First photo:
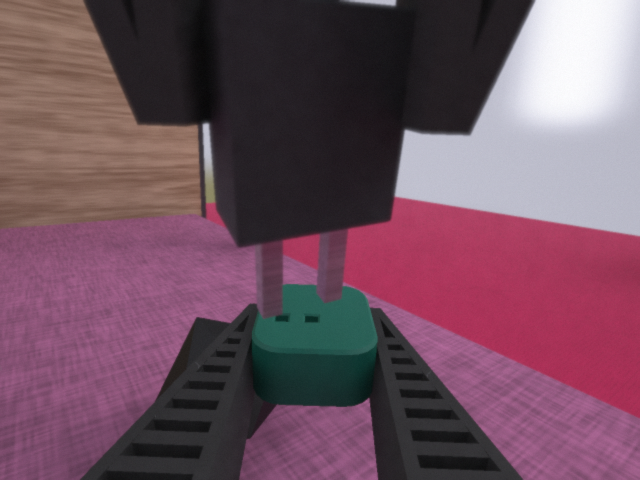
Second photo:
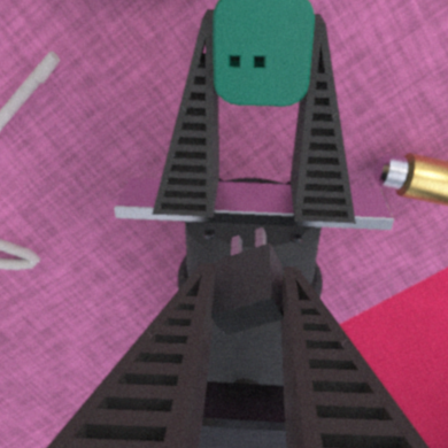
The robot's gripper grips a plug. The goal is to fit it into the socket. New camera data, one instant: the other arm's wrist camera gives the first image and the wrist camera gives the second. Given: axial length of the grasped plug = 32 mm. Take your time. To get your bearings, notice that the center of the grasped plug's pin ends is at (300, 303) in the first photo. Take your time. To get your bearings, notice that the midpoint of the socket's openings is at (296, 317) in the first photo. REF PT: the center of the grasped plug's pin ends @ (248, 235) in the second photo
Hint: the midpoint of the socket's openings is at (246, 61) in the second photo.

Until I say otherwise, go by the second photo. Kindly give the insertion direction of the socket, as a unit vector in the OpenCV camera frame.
[0.03, -0.45, 0.89]
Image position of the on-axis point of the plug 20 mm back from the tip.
(248, 283)
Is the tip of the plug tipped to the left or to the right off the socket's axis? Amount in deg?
1 degree left
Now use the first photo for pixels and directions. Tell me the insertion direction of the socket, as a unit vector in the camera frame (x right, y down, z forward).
[-0.03, 0.94, 0.33]
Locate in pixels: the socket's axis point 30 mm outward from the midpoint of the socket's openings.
(298, 208)
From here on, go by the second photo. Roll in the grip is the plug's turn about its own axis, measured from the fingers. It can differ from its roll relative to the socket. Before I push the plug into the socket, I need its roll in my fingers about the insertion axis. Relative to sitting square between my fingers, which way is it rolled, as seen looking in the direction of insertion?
Counterclockwise
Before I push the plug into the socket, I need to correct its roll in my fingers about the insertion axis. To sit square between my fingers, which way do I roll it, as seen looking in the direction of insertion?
Clockwise
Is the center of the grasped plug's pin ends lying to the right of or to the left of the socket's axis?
right
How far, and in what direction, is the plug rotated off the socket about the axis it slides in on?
26 degrees counterclockwise
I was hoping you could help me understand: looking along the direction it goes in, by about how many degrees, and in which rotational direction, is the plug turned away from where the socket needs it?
26° counterclockwise
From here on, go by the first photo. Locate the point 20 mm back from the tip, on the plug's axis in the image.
(305, 141)
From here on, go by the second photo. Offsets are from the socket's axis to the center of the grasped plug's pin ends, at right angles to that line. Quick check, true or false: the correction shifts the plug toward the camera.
True
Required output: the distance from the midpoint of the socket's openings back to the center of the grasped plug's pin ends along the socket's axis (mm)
30
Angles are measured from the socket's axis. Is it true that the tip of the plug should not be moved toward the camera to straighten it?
Yes
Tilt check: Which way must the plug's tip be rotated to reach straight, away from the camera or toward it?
The tip must be rotated 9° away from the camera.
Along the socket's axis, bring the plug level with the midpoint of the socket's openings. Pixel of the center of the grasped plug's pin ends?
(250, 192)
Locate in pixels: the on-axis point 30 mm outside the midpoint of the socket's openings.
(244, 81)
